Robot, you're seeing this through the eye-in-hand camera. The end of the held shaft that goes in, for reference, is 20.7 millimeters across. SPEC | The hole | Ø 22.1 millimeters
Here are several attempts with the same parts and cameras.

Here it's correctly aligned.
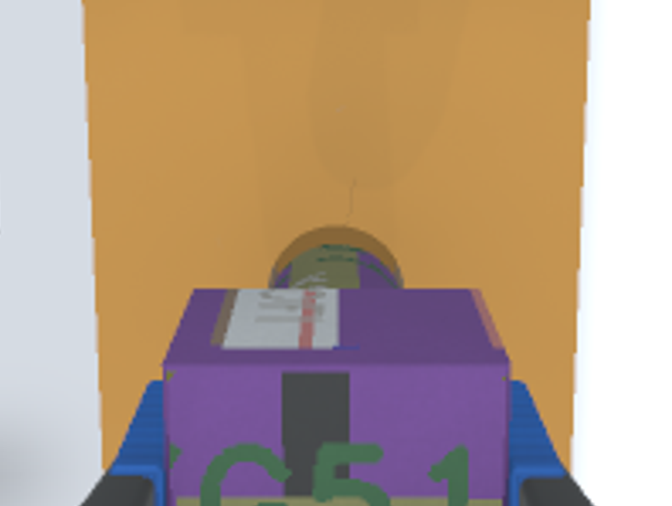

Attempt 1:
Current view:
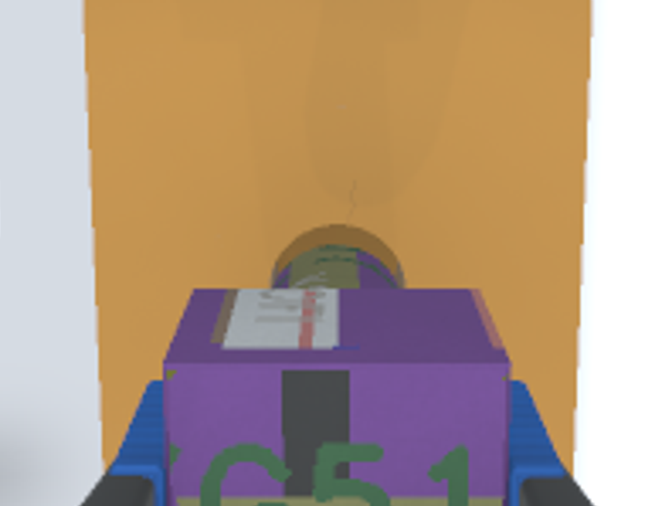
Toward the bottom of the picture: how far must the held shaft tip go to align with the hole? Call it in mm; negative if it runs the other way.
0

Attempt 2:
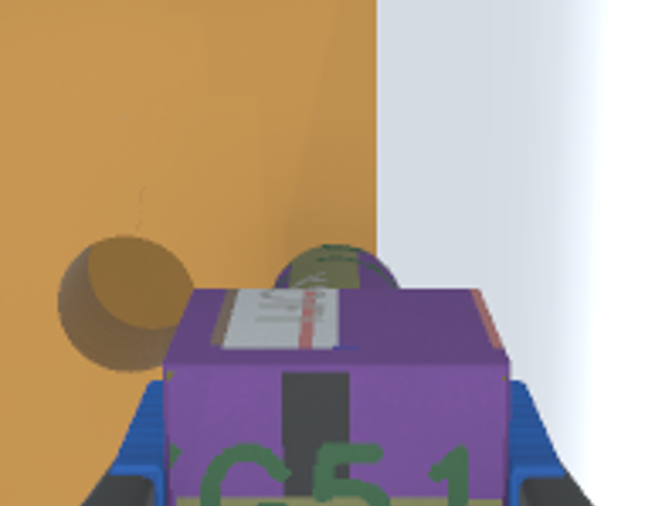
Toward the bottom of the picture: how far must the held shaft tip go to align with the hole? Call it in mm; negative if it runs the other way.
0

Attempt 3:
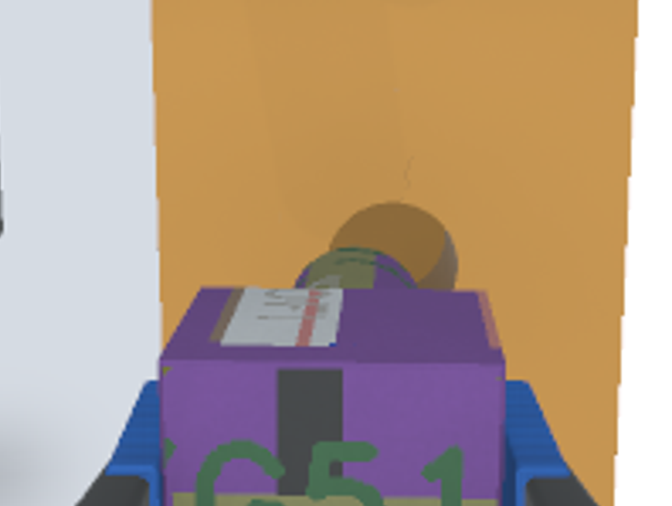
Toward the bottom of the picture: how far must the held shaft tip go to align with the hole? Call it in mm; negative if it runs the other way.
-3

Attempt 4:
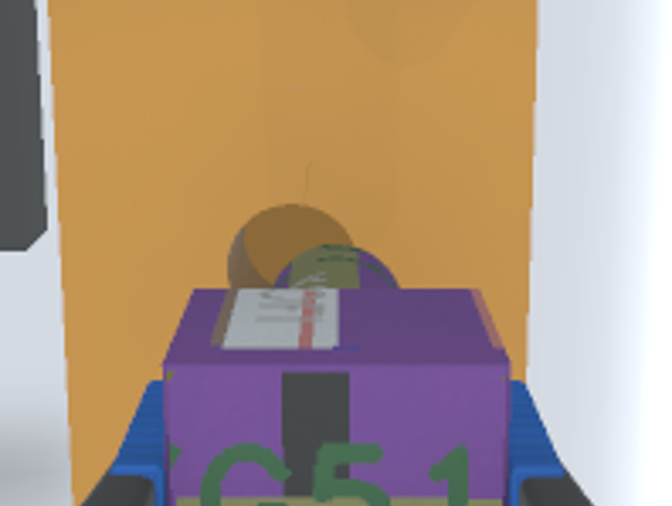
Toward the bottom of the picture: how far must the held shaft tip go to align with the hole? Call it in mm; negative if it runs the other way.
-2
